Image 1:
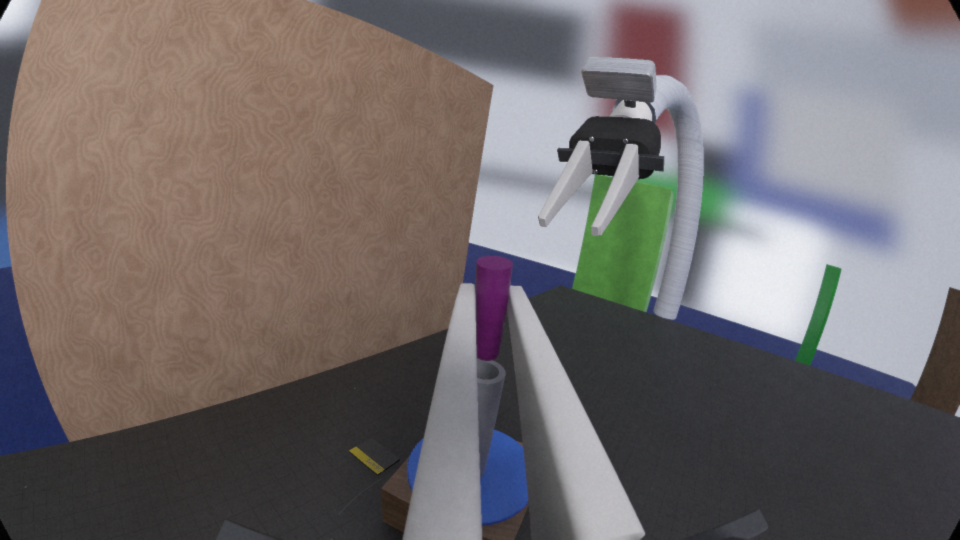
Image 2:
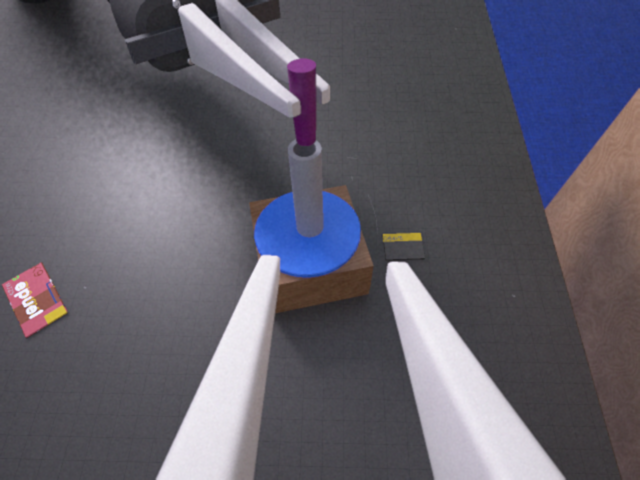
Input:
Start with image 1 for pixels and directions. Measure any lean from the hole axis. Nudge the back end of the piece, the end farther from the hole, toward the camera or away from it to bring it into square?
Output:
Away from it
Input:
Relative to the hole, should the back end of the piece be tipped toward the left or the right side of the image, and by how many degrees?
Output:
Toward the right side, 3 degrees
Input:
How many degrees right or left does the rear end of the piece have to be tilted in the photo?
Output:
3° right.
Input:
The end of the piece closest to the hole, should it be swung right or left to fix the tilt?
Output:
It should be swung left.
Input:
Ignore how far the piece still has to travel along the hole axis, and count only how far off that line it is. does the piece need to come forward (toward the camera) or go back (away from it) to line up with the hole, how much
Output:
forward, 2 mm
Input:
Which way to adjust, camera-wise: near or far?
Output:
Near.
